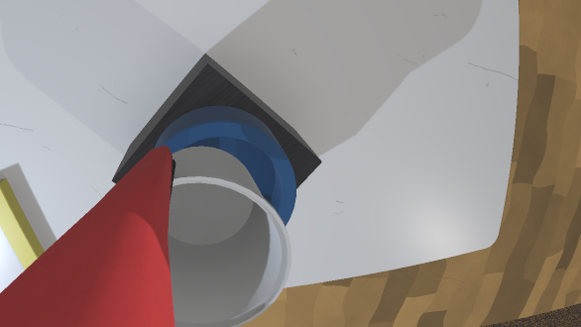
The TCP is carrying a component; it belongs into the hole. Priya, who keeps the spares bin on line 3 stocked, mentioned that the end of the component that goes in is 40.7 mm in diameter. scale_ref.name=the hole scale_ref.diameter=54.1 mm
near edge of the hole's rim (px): (216, 136)
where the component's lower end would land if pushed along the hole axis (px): (200, 176)
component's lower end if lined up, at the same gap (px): (223, 221)
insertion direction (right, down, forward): [0.00, -0.32, 0.95]

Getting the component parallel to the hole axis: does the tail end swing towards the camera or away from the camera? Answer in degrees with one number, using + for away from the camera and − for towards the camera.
1

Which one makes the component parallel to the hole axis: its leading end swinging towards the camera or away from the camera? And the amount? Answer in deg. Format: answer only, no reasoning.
1° towards
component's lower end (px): (201, 198)

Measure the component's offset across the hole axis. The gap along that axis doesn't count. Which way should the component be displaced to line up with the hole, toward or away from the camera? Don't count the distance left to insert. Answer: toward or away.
away

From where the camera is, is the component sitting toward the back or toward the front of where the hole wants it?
front
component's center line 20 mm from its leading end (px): (200, 223)
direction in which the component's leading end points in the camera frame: [0.03, -0.31, 0.95]
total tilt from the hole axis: 2°
